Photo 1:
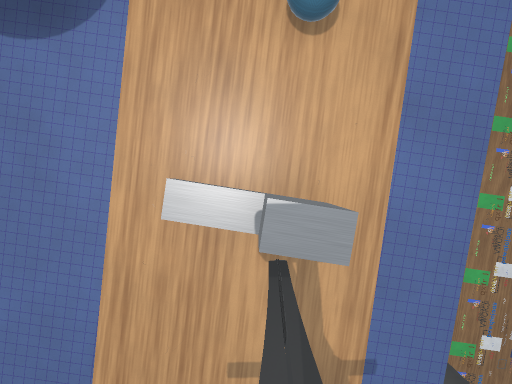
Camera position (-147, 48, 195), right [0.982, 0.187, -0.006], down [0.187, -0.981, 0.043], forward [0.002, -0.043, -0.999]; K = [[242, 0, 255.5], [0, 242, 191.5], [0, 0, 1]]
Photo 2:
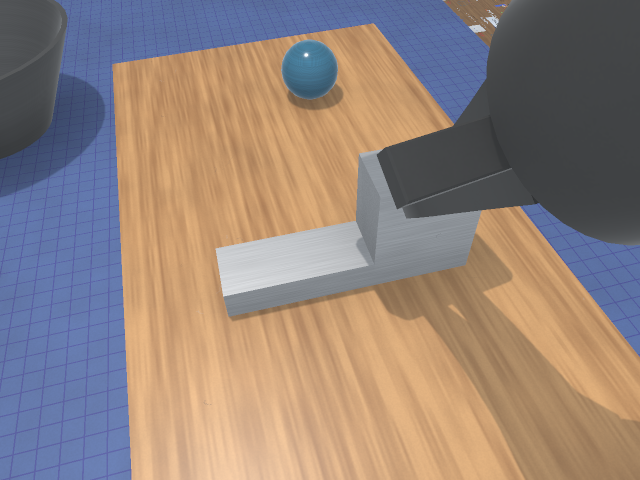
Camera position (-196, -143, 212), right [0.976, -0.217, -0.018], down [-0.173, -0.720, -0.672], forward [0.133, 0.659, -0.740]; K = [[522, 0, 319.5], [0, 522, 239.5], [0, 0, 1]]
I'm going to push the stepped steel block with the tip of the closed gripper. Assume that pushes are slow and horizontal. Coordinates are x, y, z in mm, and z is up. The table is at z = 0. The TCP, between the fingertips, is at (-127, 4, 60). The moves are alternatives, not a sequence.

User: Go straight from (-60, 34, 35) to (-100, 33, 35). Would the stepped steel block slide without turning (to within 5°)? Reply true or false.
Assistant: true

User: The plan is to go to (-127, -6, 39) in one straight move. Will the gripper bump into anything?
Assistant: No

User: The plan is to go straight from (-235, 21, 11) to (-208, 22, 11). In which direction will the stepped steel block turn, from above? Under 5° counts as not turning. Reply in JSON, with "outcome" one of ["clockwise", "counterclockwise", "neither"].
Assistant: {"outcome": "neither"}

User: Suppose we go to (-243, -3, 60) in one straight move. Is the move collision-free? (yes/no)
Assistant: yes
